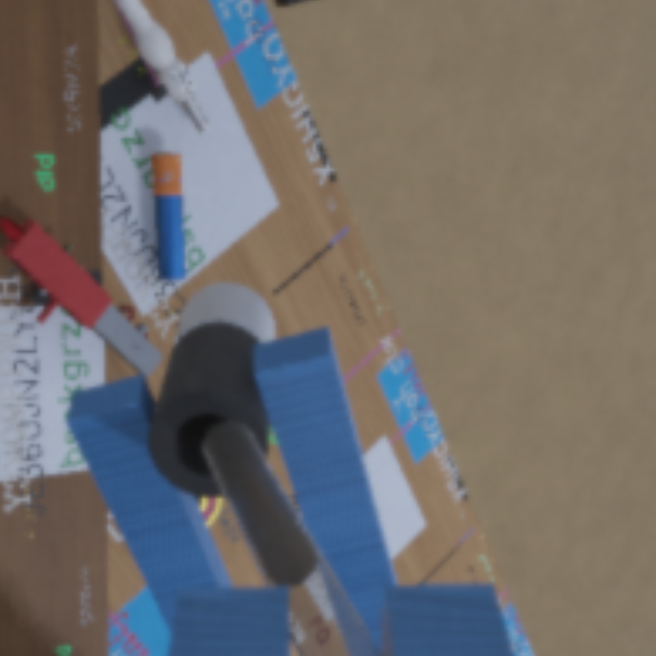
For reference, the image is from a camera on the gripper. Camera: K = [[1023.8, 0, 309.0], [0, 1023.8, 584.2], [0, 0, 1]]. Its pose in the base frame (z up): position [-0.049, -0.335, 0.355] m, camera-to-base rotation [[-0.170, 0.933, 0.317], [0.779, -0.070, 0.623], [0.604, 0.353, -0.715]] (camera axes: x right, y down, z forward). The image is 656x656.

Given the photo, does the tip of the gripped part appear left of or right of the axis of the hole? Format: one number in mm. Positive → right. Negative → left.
3
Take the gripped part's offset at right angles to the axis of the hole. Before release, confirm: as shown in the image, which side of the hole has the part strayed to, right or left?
Right
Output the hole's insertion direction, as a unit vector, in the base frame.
[-0.24, 0.55, -0.80]
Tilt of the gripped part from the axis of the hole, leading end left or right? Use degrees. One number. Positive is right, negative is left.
-16
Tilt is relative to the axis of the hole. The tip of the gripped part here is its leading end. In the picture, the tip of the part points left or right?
left
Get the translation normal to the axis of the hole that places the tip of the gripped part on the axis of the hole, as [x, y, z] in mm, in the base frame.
[1.5, -2.1, -1.9]
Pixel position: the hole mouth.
[208, 445]
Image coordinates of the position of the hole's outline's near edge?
[213, 414]
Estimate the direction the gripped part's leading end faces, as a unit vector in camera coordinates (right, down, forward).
[-0.28, -0.53, 0.80]
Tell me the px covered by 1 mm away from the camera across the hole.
5.7
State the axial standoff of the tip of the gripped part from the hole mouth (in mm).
1
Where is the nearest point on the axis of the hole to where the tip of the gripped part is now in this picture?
[208, 448]
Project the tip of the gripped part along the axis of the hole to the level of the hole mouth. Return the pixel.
[227, 439]
